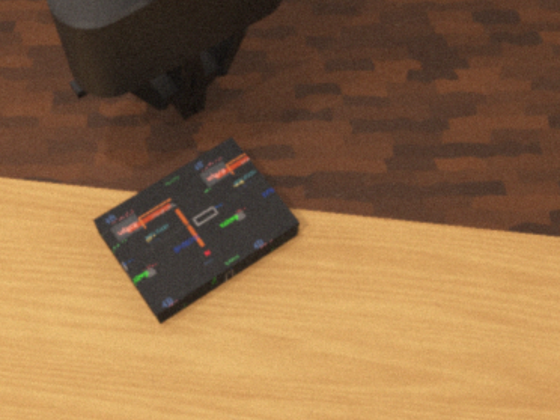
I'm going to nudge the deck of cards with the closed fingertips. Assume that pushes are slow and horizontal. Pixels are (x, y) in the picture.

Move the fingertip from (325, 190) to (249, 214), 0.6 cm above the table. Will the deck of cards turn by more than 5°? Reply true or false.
false
